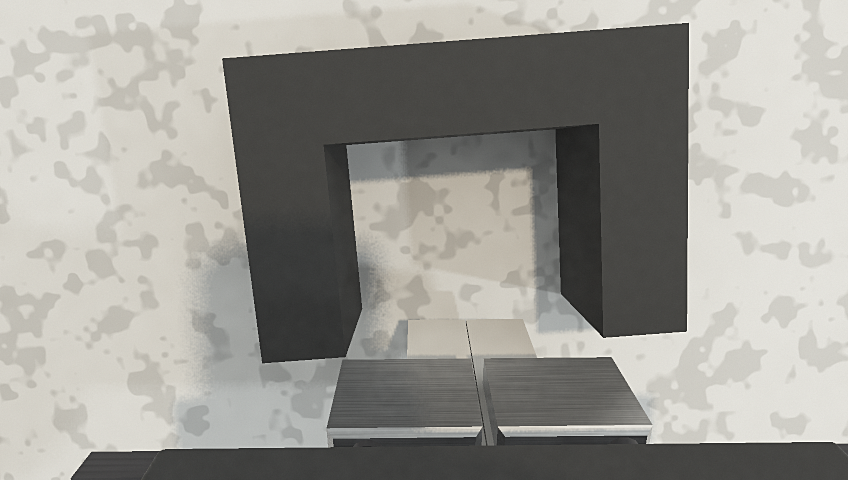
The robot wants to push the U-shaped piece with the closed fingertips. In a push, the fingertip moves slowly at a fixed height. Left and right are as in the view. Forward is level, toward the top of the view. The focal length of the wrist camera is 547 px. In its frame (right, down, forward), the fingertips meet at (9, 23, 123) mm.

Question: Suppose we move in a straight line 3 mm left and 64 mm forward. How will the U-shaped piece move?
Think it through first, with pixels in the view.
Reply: The push goes from (464, 341) to (452, 42).
In the view, it goes mostly up.
The center of mass is at (457, 164).
The push's line passes through the center of mass.
Pushing up, through the center of mass, slides it with almost no turn.
Answer: It slides along with almost no turn.

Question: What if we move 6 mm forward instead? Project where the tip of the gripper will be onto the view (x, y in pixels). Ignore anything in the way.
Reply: (464, 314)

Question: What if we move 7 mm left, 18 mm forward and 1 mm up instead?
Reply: (433, 262)

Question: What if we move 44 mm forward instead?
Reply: (466, 143)
